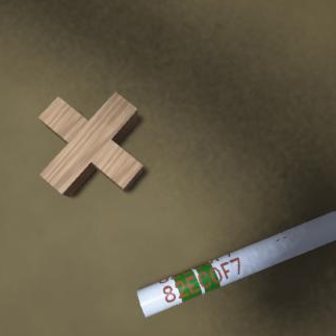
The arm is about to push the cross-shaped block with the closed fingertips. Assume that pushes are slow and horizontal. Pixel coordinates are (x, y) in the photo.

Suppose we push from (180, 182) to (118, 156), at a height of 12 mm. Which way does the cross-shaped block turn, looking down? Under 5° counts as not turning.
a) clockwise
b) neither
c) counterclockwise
b

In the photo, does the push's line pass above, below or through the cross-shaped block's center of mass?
Through it

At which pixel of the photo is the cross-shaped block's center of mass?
(92, 145)

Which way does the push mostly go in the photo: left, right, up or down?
left
